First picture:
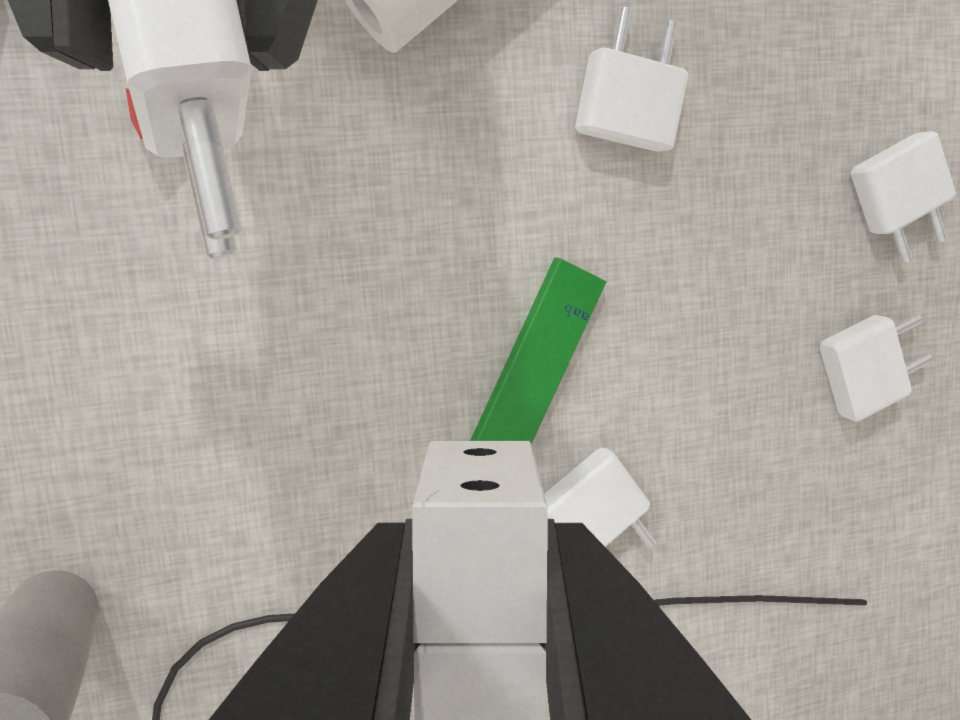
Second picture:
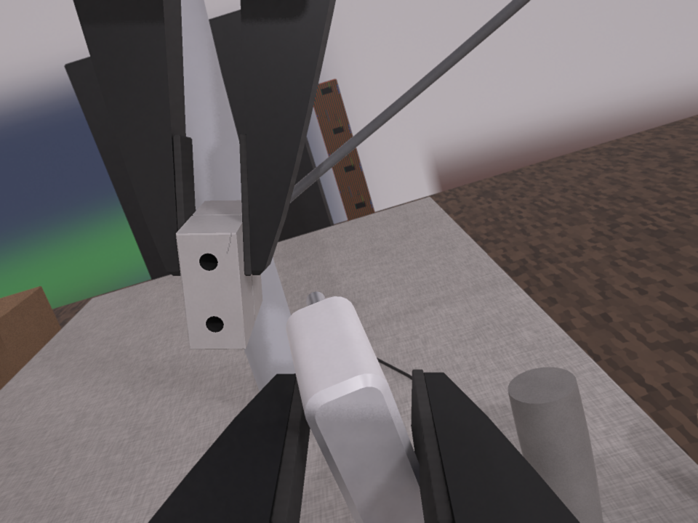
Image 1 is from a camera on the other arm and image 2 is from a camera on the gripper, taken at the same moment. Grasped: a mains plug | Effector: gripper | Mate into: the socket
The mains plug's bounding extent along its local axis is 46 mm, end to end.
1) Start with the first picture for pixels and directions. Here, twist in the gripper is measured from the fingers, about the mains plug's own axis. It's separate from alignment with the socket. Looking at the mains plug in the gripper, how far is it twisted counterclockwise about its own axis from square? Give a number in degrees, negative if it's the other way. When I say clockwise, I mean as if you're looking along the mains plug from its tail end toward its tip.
18

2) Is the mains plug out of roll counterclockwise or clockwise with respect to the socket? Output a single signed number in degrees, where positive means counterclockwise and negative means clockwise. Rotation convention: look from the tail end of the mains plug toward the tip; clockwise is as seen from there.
18

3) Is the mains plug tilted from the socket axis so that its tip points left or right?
right

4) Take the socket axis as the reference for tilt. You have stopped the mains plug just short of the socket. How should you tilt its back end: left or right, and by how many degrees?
Right, 11°

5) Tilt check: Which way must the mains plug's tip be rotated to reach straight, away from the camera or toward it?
The tip must be rotated 6° away from the camera.

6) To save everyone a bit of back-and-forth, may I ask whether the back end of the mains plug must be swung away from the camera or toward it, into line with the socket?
Toward

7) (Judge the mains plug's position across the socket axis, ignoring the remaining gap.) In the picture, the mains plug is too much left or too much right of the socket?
Too much left
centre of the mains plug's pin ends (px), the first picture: (223, 247)
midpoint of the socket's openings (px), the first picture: (479, 467)
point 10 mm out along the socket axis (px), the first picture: (479, 397)
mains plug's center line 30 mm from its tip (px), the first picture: (172, 24)
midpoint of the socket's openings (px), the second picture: (211, 293)
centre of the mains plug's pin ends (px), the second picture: (329, 332)
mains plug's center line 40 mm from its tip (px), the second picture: (368, 447)
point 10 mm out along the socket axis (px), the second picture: (203, 308)
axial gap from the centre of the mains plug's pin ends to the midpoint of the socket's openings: 31.0 mm
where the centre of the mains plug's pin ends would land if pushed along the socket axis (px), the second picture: (333, 282)
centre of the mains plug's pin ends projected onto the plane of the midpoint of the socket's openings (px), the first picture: (232, 472)
